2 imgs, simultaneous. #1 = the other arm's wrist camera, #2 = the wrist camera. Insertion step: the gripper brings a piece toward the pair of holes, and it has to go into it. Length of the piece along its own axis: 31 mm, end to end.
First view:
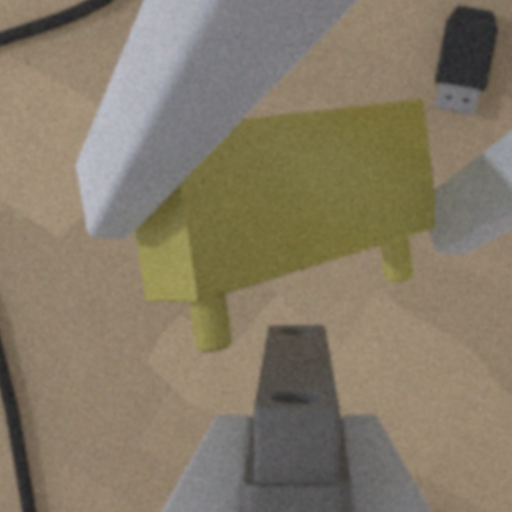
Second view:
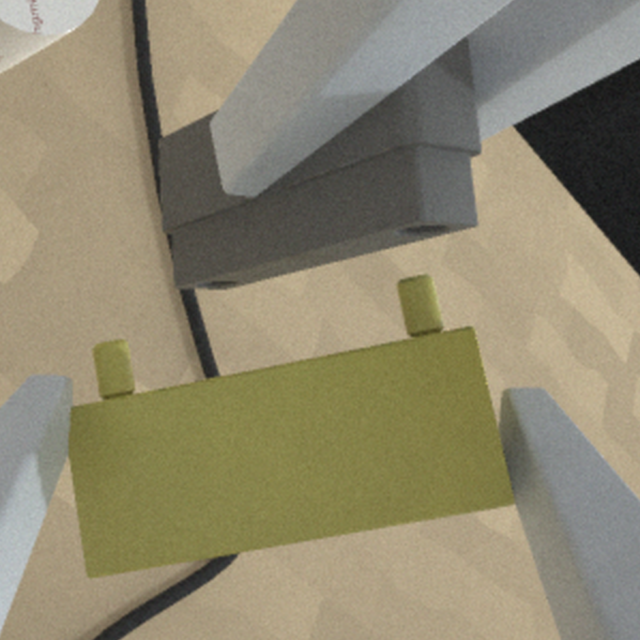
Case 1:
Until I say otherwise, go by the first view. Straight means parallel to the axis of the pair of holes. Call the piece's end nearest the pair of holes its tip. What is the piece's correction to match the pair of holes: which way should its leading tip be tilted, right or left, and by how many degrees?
Left, 7.7 degrees
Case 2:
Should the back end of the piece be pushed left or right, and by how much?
Right, 7.7°
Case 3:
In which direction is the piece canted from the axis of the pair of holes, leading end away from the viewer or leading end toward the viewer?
away
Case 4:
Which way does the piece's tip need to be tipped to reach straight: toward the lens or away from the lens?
Toward the lens, by 2.0°.
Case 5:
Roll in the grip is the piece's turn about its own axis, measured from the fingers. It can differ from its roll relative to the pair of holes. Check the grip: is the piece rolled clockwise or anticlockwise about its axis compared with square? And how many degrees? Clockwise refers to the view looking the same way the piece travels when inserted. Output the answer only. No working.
10.8° anticlockwise
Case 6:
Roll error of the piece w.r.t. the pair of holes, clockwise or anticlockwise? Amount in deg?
41.0° clockwise
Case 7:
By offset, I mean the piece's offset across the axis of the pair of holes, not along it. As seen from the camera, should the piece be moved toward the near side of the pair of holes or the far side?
near
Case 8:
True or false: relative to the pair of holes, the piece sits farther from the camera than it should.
True
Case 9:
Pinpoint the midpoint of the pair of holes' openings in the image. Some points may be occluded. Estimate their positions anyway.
[296, 358]
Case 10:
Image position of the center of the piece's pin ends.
[317, 310]
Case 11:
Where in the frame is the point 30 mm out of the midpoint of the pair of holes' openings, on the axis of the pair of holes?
[296, 153]
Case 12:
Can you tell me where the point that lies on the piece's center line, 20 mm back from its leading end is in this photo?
[300, 182]
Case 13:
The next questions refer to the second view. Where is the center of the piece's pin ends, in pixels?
[257, 310]
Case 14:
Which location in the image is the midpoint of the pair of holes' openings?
[307, 261]
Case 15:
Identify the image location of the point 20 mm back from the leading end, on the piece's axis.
[285, 455]
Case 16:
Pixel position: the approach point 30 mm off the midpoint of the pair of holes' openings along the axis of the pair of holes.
[324, 489]
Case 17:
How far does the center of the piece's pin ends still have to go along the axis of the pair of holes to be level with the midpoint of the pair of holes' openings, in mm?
6 mm
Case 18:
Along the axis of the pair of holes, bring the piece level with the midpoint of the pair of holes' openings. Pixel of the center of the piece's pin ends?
[255, 269]
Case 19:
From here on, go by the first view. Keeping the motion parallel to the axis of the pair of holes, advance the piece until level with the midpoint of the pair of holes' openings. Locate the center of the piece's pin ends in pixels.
[317, 347]
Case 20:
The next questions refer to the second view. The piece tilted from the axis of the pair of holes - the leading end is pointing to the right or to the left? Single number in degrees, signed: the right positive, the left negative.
-7.3
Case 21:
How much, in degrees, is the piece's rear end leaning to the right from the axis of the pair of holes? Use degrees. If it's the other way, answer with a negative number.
+7.3
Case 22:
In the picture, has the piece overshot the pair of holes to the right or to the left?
It has overshot to the left.
